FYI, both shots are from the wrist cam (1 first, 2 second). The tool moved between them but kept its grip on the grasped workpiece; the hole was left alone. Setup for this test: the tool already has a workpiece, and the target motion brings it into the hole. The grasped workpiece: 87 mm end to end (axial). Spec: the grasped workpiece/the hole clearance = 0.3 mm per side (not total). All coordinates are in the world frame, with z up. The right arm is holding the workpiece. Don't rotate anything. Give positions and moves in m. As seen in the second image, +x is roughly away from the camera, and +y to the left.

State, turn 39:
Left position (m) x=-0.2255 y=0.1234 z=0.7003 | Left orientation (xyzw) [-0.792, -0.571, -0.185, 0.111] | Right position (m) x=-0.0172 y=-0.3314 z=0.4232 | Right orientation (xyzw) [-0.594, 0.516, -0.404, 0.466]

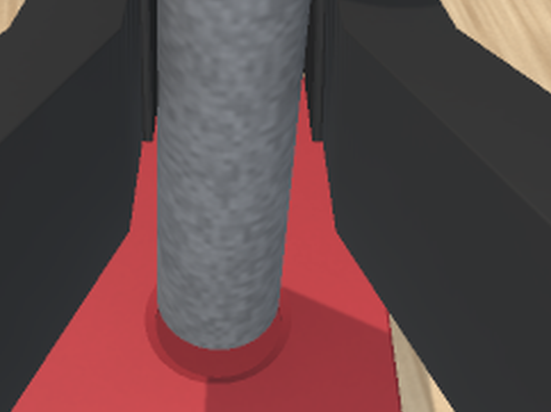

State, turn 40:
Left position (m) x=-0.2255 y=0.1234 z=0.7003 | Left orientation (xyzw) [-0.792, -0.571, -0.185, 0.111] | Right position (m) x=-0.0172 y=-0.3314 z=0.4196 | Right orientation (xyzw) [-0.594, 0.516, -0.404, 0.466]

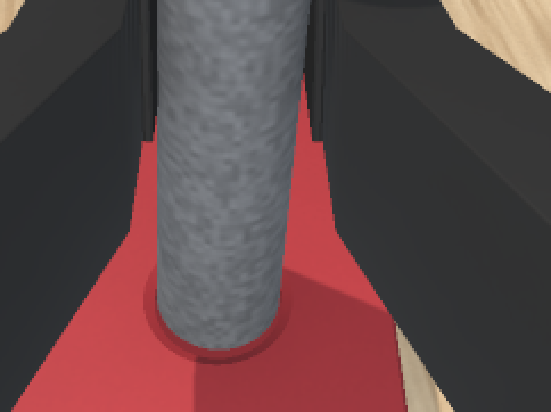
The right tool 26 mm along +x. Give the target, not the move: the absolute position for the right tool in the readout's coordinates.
x=0.0088 y=-0.3314 z=0.4196
